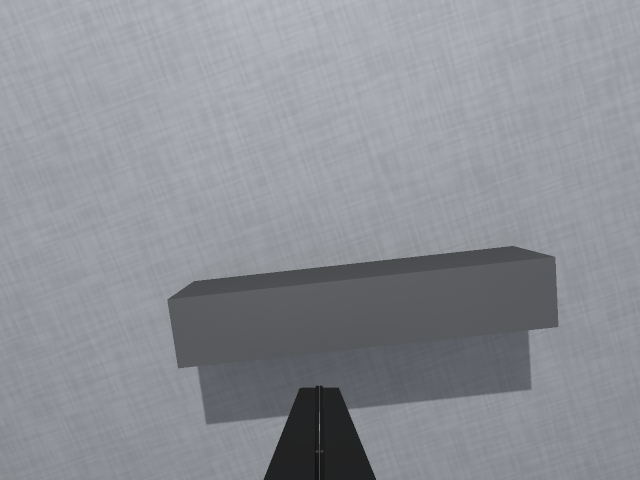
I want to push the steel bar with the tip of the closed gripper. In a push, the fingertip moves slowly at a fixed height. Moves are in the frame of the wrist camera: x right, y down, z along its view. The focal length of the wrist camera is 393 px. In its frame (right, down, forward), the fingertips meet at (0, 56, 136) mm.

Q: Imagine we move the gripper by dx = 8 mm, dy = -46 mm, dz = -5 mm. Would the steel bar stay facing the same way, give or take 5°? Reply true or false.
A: false

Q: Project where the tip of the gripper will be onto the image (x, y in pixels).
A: (341, 269)

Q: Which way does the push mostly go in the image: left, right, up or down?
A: up

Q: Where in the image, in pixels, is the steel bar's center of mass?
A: (359, 302)

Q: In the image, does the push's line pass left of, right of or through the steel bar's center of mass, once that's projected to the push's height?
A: Left of it
